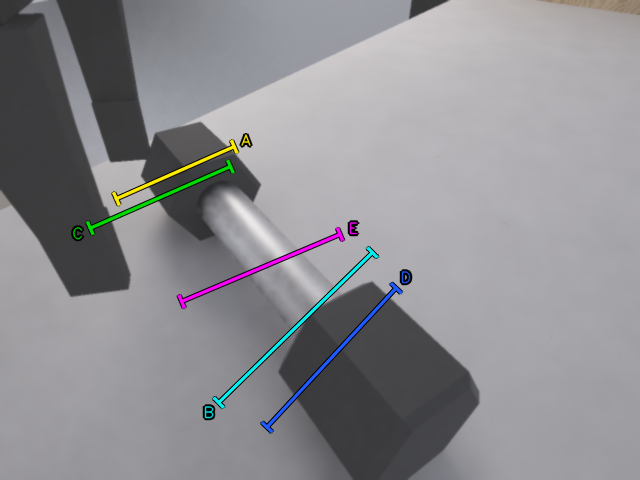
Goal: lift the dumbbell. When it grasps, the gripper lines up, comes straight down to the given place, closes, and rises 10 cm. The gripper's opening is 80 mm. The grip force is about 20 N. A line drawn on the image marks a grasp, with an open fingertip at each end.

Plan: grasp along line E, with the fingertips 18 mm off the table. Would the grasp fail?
No
